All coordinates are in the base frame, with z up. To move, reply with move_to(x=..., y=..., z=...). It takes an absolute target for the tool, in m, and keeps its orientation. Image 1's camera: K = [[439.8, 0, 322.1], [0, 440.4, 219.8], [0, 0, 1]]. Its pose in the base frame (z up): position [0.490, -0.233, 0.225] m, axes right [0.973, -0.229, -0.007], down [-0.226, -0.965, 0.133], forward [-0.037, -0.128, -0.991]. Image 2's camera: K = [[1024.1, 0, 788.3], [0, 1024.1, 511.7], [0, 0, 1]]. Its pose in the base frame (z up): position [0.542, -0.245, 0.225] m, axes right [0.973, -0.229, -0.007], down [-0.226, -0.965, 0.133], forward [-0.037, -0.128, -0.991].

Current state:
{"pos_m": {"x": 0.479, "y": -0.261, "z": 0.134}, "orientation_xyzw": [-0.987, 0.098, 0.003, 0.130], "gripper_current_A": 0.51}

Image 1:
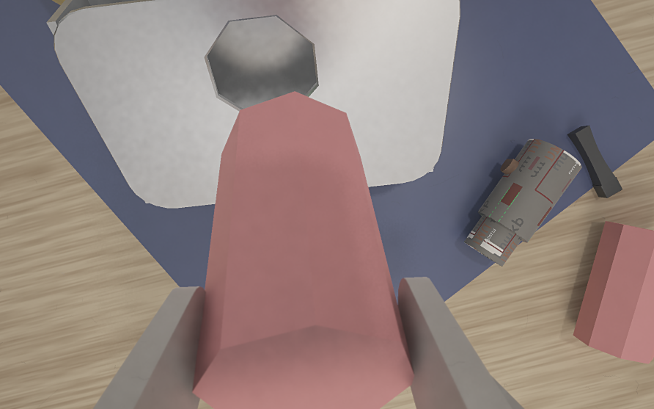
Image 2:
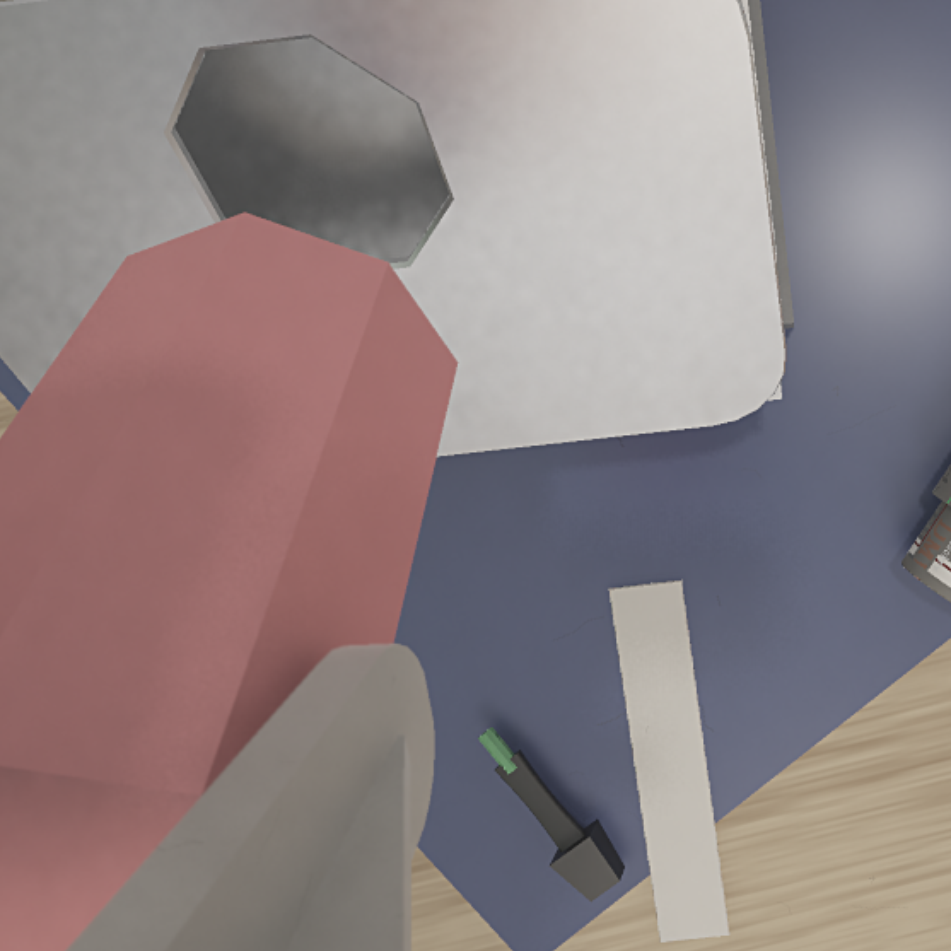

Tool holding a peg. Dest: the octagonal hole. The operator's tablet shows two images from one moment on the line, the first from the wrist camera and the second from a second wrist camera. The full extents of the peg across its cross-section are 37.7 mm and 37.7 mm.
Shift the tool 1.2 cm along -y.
move_to(x=0.479, y=-0.273, z=0.134)

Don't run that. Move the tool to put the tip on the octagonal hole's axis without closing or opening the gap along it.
move_to(x=0.469, y=-0.260, z=0.134)
